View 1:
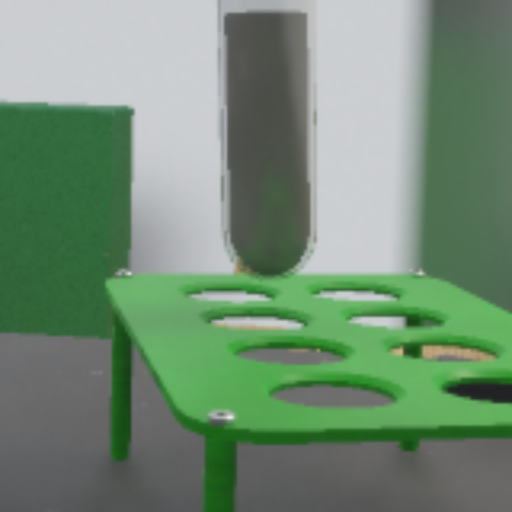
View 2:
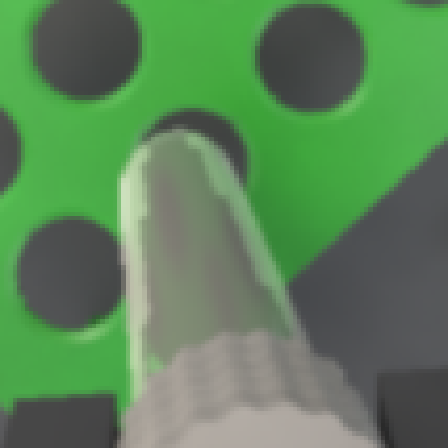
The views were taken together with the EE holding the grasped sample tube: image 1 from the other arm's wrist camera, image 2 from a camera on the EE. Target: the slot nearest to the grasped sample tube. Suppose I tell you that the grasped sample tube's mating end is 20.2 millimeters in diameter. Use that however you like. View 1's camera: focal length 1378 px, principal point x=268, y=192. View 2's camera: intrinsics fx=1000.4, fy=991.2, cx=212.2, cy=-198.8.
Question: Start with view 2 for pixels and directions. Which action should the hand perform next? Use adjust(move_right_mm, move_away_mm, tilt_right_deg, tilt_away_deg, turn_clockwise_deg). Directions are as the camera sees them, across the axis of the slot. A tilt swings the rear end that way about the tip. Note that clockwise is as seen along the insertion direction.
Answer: adjust(3.2, 0.9, -6, 1, 0)
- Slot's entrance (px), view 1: x=257, y=317
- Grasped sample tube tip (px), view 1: x=270, y=278
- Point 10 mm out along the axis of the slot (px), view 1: x=259, y=271
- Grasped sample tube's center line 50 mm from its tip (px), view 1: x=266, y=43
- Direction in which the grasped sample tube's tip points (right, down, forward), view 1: [0.02, 0.98, 0.20]
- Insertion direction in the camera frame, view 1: [-0.03, 0.99, 0.10]
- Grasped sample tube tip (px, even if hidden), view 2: x=174, y=174
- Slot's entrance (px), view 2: x=192, y=166
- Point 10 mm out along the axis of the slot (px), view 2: x=191, y=183
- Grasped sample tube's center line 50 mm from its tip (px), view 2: x=202, y=291
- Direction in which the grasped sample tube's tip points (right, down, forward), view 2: [-0.11, 0.06, 0.99]
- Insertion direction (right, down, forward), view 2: [0.00, 0.06, 1.00]
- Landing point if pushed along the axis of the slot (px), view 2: x=176, y=160
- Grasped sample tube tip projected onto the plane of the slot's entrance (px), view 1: x=269, y=316
